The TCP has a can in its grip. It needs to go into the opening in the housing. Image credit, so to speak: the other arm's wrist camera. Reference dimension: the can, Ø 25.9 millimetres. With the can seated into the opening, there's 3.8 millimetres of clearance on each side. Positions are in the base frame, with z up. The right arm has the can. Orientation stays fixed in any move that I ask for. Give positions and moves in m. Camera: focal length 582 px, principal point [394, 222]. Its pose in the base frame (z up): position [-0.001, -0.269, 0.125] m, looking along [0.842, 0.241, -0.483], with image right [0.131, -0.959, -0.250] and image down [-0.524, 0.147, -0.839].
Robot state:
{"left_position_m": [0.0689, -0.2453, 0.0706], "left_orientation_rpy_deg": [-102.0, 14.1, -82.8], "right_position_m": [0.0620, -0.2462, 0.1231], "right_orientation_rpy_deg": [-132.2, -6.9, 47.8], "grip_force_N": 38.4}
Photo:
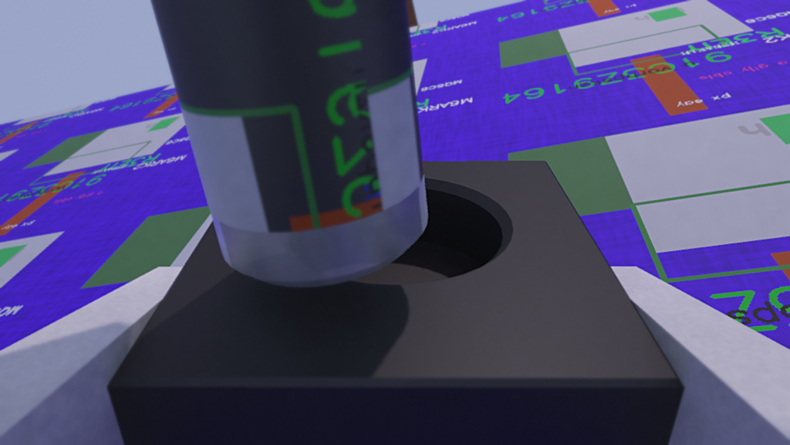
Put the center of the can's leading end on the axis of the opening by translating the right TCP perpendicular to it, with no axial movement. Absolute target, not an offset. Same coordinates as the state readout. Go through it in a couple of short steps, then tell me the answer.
Now at [0.0620, -0.2462, 0.1231]
Move by [0.0171, -0.0058, -0.0029]
x: 0.0620 + 0.0171 = 0.0791
y: -0.2462 - 0.0058 = -0.2520
z: 0.1231 - 0.0029 = 0.1202
Answer: [0.0791, -0.2520, 0.1202]

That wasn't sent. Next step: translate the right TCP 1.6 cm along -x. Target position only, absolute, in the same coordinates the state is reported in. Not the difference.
[0.0460, -0.2462, 0.1231]
